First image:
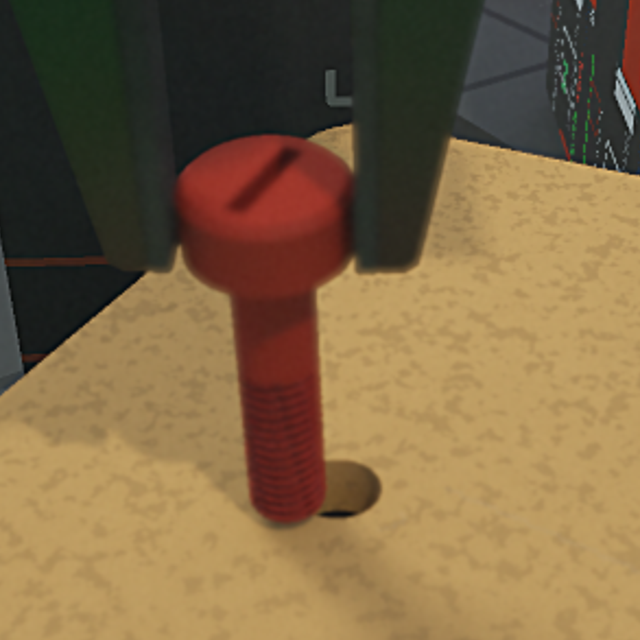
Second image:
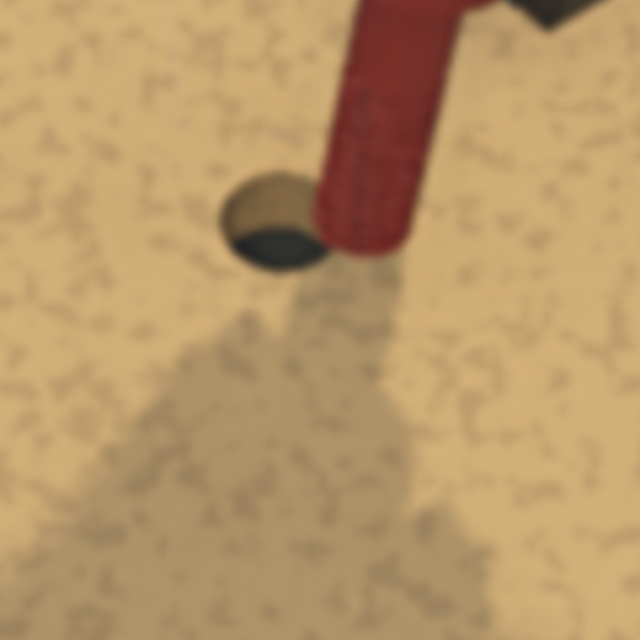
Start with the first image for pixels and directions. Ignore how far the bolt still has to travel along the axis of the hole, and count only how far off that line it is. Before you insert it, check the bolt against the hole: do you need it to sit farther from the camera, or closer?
Farther
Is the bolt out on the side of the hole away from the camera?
No
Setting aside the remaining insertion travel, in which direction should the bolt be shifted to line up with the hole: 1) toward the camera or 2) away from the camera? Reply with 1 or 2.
2
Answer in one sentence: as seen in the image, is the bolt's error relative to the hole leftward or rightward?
Its error is leftward.
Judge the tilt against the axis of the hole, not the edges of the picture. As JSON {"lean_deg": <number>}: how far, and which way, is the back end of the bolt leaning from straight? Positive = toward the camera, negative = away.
{"lean_deg": 6}
